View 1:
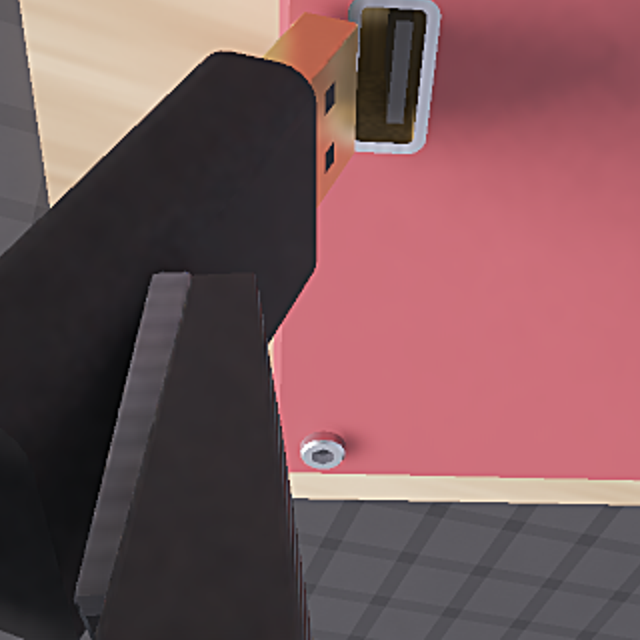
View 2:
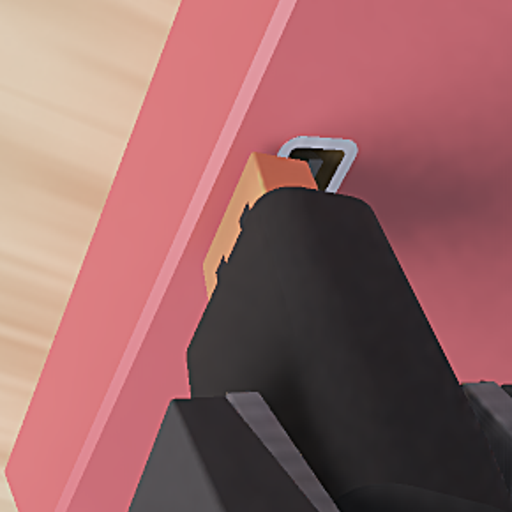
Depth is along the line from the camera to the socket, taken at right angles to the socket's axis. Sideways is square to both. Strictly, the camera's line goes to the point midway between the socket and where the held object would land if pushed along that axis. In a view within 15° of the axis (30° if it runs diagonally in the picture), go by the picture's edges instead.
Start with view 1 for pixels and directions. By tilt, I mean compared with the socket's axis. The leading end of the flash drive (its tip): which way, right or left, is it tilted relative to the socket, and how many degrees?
Right, 20°
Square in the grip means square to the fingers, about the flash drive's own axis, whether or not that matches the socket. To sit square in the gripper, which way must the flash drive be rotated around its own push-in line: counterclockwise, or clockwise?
It must be rotated counterclockwise, by 5 degrees.
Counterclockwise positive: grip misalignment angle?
-5°
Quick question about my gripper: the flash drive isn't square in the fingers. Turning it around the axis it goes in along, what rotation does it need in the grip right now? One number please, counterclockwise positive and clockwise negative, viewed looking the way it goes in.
5°
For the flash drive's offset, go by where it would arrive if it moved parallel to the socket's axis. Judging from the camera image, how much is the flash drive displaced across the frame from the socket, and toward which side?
4.6 mm toward the left
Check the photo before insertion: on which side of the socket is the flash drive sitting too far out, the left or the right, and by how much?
The left, 4.6 mm
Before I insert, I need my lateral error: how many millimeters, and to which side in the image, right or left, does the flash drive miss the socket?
4.6 mm, left
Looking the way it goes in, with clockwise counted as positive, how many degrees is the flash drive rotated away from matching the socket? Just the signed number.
-2
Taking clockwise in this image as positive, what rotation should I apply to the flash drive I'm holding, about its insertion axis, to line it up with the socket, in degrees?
+2°
